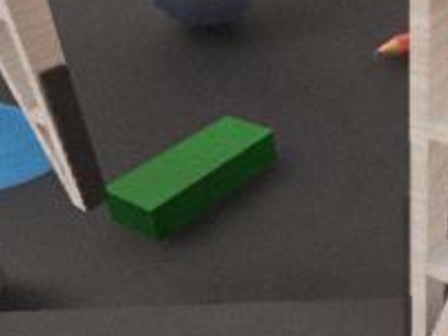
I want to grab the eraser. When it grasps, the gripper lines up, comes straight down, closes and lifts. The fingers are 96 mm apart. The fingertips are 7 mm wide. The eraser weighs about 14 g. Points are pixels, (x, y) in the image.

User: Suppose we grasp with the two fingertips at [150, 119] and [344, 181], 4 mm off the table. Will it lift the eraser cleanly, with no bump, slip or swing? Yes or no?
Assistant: Yes
